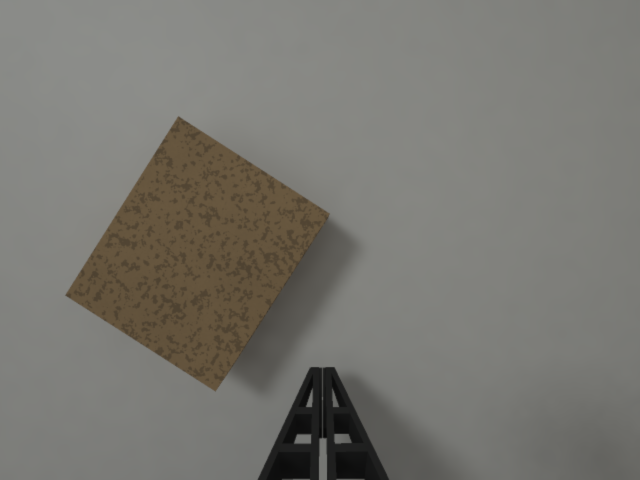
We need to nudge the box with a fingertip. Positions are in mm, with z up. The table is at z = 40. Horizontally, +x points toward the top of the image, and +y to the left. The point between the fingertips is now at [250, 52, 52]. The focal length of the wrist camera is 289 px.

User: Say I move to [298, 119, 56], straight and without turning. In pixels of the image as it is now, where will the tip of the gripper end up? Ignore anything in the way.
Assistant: [147, 252]

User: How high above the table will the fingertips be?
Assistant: 16 mm

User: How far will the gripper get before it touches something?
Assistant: About 27 mm

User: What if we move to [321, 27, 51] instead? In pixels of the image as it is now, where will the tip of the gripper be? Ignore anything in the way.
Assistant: [385, 194]

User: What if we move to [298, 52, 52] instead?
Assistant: [322, 253]
